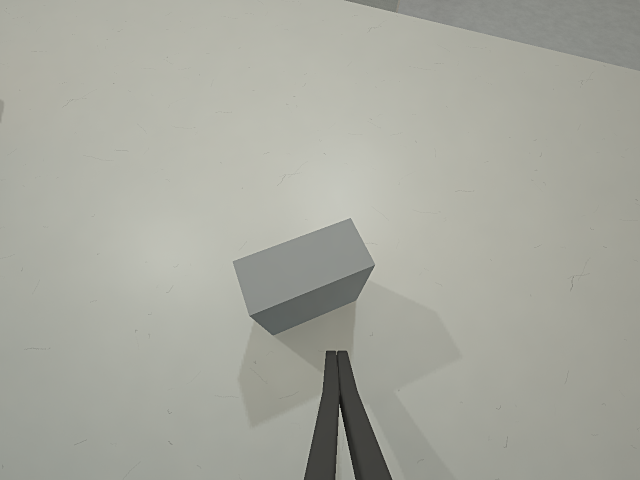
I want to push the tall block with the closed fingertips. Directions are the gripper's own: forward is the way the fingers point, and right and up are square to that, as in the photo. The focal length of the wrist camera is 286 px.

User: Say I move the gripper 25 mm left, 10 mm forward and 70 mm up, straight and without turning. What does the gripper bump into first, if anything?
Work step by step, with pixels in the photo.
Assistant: Path of the gripper's tip: (336, 358) to (288, 225)
Height above the table: 34 mm to 71 mm
After 28 mm, a finger hits the tall block at (309, 301).
Answer: The tall block

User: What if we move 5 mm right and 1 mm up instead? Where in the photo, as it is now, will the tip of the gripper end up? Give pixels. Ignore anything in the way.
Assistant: (346, 357)
